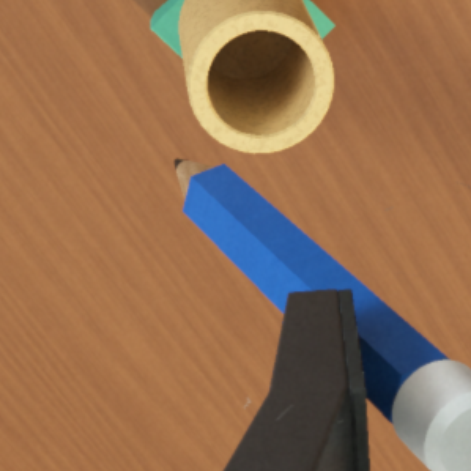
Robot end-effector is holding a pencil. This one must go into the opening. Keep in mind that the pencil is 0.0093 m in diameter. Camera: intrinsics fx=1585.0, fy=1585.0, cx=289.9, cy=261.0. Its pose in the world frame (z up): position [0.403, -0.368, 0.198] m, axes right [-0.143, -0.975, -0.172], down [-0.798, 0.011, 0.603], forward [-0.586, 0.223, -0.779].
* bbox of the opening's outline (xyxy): [207, 30, 314, 135]

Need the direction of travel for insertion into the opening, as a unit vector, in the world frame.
[-0.23, 0.30, -0.93]
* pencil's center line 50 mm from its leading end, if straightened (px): (194,309)
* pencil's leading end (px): (177,161)

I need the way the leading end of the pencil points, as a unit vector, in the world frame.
[-0.19, 0.54, -0.82]

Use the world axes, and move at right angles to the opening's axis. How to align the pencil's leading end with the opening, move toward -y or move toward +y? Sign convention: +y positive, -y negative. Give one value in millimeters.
-12.7

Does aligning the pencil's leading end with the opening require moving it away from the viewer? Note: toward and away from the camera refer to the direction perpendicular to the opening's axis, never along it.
no

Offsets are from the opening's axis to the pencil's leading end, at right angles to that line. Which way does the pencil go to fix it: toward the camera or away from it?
Toward the camera, 4.2 mm.

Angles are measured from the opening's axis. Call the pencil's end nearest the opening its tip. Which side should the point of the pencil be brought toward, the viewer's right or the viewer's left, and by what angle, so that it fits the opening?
The viewer's right, 15°

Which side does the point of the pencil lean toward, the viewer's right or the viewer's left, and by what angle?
The viewer's left, 15°
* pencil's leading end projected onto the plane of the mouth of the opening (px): (173,130)
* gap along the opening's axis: 14.2 mm
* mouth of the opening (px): (261,83)
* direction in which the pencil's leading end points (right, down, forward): [-0.36, -0.34, 0.87]
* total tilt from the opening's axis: 15°
